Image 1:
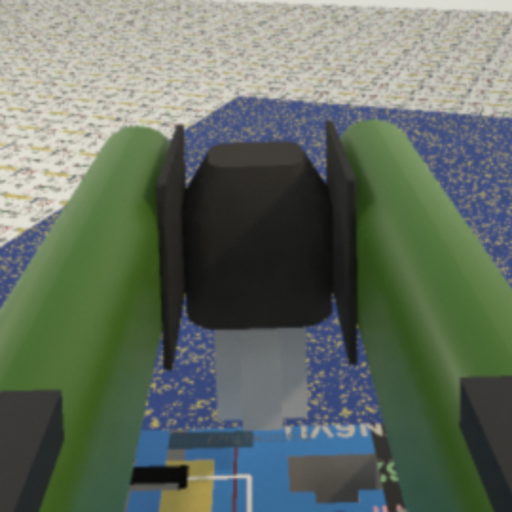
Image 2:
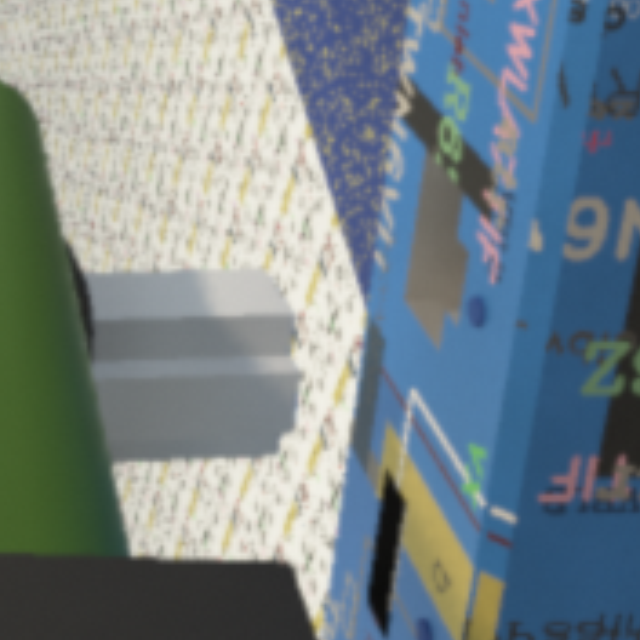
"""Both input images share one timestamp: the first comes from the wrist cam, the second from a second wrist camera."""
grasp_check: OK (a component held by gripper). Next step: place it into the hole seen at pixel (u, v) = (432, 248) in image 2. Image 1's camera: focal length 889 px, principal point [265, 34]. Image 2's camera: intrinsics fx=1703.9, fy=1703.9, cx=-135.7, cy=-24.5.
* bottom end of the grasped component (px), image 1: [262, 403]
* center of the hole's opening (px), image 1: [333, 472]
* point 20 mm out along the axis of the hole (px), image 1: [332, 336]
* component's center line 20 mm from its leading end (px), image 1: [258, 268]
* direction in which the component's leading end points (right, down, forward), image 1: [0.02, 0.97, 0.25]
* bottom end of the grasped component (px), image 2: [273, 361]
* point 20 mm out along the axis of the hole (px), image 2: [151, 247]
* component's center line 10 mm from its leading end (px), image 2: [138, 365]
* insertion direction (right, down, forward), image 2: [1.00, 0.01, 0.05]
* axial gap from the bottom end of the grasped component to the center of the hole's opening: 10.2 mm
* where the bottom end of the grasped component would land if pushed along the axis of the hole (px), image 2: [412, 361]
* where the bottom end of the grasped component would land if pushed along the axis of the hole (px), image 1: [264, 471]
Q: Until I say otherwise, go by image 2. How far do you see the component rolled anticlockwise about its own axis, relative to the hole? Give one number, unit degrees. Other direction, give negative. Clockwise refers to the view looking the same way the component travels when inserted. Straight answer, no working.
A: +0.2
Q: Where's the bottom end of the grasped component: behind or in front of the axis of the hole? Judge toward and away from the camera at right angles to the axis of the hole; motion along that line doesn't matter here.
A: behind
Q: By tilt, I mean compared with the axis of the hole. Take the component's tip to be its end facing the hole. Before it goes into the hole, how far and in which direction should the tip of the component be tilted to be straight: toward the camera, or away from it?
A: 2.8° toward the camera
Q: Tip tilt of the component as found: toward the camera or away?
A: As found, the tip is tilted 2.8° away from the camera.
